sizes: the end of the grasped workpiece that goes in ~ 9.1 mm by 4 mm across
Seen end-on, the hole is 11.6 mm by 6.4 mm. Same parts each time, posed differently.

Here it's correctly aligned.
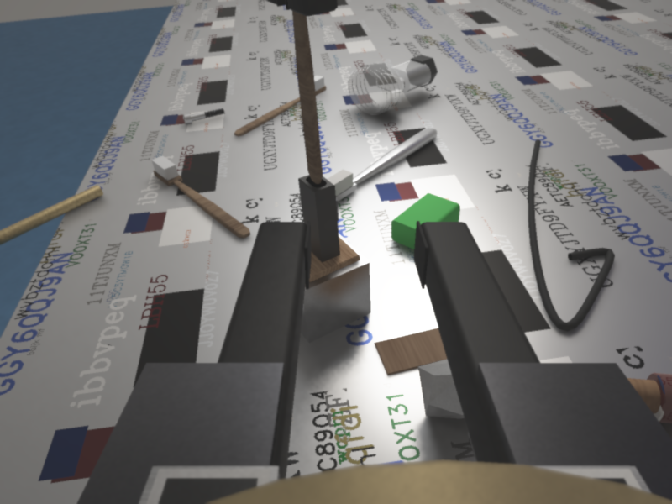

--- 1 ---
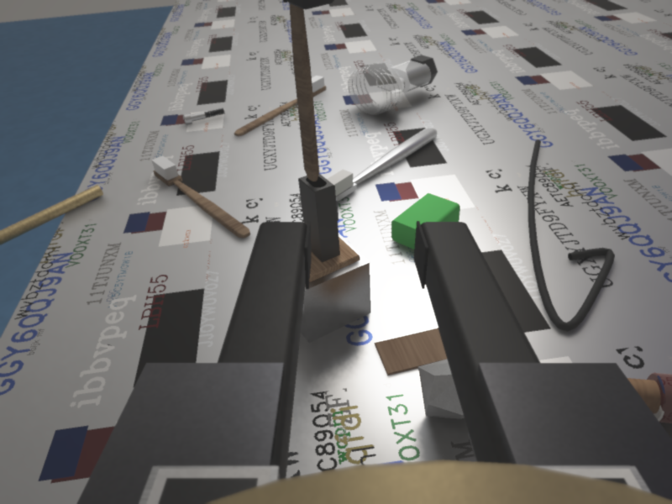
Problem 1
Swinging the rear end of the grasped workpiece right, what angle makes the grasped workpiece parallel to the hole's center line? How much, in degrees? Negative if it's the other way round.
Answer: -1
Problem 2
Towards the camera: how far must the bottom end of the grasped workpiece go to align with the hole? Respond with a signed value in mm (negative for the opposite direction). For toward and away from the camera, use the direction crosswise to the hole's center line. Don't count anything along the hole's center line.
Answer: -1.5
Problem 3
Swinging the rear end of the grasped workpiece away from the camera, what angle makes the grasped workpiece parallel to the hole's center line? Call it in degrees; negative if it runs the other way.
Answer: -4
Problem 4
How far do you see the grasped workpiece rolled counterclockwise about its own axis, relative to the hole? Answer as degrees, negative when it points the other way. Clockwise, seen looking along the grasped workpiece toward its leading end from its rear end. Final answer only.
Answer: 1
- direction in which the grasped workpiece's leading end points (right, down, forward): [0.06, 0.83, 0.56]

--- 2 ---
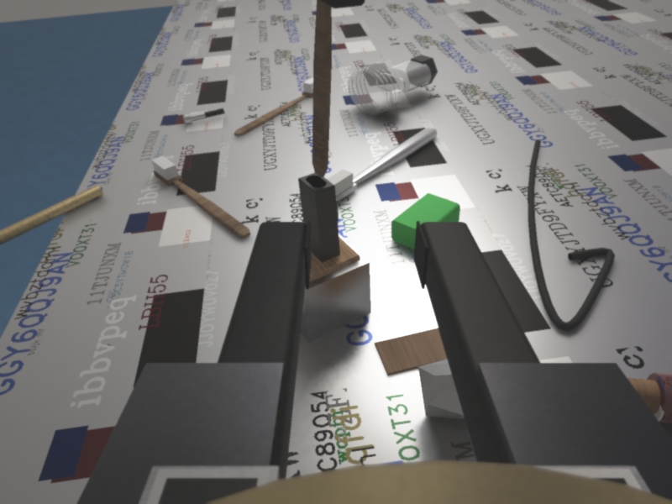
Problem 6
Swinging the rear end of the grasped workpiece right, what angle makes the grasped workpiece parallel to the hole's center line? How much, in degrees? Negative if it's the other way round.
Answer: -6
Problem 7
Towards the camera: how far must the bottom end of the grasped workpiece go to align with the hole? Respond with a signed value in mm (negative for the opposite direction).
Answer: 1.0
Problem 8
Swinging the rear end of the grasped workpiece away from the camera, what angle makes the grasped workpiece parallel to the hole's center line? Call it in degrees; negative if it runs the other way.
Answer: 1
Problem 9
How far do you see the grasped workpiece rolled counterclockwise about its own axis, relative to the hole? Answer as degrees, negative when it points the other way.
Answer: 3
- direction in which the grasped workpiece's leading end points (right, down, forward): [-0.04, 0.79, 0.62]

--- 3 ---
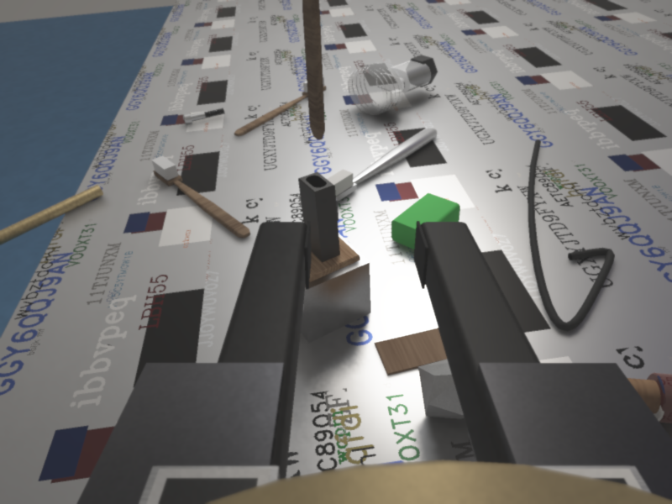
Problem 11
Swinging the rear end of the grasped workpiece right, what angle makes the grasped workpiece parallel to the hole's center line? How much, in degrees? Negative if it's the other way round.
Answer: -2
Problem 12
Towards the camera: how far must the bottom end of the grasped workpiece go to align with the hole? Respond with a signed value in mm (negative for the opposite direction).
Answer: 1.2
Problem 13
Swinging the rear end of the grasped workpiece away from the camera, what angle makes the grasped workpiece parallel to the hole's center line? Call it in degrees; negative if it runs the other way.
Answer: 0
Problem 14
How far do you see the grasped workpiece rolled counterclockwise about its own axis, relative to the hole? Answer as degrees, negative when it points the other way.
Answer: -3
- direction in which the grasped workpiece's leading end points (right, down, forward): [0.03, 0.80, 0.61]
